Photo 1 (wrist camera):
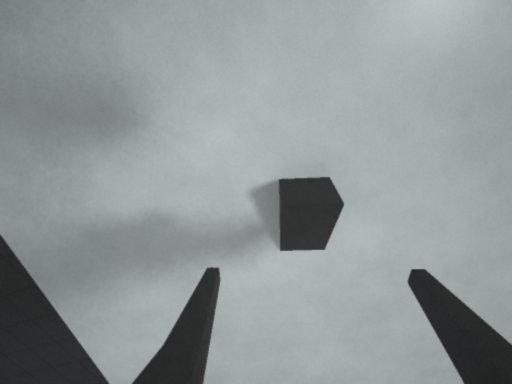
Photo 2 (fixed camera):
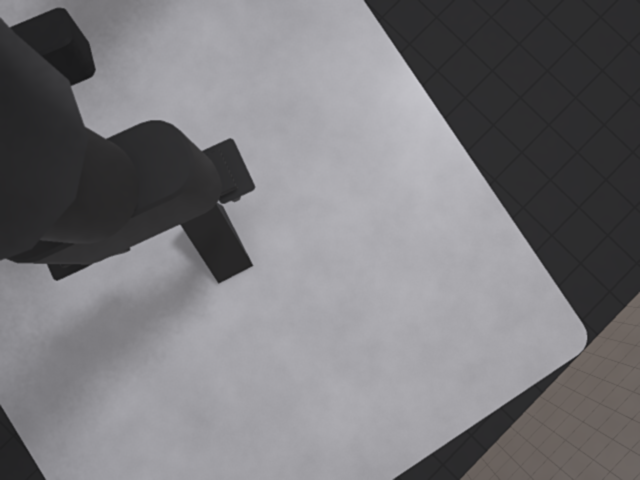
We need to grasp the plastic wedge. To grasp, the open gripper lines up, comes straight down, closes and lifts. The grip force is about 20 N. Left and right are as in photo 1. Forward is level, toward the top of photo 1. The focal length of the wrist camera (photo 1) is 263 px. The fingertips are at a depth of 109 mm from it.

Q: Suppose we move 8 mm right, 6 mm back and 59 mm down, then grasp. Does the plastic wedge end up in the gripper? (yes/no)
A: yes
